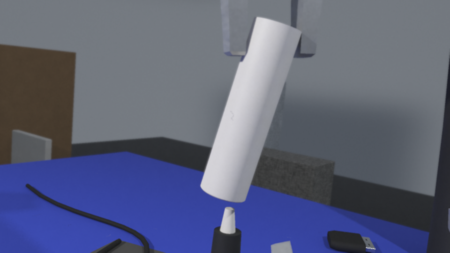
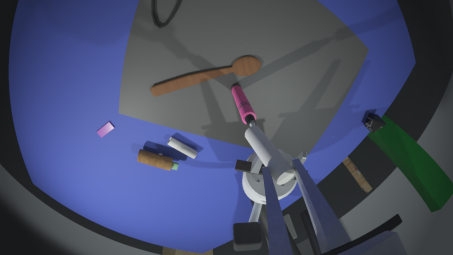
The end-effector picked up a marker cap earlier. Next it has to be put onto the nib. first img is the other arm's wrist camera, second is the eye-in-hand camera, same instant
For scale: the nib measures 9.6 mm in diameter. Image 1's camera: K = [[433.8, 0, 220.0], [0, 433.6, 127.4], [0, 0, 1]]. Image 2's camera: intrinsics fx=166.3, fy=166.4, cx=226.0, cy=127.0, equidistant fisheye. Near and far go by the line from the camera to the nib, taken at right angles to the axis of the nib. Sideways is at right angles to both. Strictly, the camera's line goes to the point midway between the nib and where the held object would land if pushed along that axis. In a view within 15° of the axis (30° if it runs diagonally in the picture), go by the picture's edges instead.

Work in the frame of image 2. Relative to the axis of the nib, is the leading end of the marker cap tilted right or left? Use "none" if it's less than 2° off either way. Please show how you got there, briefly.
Leading end at (252, 132)
50 mm back along its center line: (283, 174)
If it were straight, that would be at (269, 176)
The difference has a component of 14.5 px right
At about 1.53 px/mm, that's 14.5 / 1.53 = 9.5 mm
Its tail end leans asin(9.5 / 50) = 11° that way, so its leading end points left
=> left

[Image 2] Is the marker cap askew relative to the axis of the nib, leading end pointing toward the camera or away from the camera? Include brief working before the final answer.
Leading end at (252, 132)
50 mm back along its center line: (283, 174)
If it were straight, that would be at (269, 176)
The difference has a component of 4.7 px away from the camera
At about 0.88 px/mm, that's 4.7 / 0.88 = 5.3 mm
Its tail end leans asin(5.3 / 50) = 6° that way, so its leading end points toward the camera
=> toward
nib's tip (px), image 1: (229, 208)
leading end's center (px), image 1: (222, 193)
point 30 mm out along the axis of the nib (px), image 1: (238, 112)
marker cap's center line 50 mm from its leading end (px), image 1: (274, 35)
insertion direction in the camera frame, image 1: [-0.09, 0.99, 0.12]
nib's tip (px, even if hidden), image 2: (253, 128)
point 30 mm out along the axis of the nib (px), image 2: (263, 150)
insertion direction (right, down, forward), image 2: [-0.10, -0.54, 0.84]
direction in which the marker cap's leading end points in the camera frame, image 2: [-0.31, -0.53, 0.79]
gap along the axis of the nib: 4.9 mm
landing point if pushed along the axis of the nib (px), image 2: (251, 129)
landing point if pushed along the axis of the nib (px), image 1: (221, 208)

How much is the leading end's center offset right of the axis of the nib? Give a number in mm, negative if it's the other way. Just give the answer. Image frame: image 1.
-2.6

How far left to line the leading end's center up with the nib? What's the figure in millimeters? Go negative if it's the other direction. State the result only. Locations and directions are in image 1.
-2.6

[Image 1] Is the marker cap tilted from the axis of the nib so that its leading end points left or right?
left

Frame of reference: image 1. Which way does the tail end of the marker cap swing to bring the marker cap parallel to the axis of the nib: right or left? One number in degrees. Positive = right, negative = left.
-12
